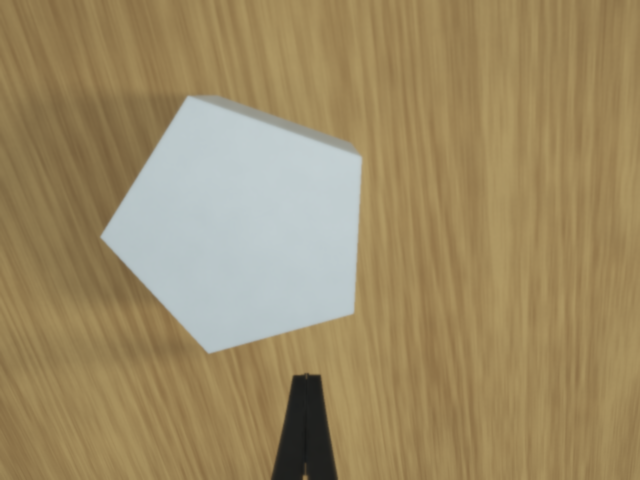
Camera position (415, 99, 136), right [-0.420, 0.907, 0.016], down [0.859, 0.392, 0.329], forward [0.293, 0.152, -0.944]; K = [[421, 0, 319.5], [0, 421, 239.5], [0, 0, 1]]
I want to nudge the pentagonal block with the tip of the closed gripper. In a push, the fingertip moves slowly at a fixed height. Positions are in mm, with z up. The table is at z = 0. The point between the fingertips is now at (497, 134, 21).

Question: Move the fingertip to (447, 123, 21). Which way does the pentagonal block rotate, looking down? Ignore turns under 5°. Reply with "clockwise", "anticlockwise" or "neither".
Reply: anticlockwise
